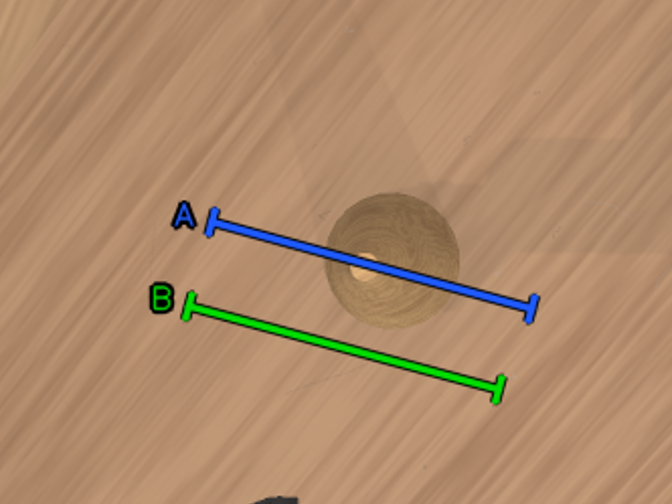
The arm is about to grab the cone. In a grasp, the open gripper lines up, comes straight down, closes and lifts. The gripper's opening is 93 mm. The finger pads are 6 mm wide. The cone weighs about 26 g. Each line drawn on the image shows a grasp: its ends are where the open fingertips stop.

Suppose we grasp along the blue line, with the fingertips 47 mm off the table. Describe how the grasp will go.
It's held firmly, and lifts cleanly.
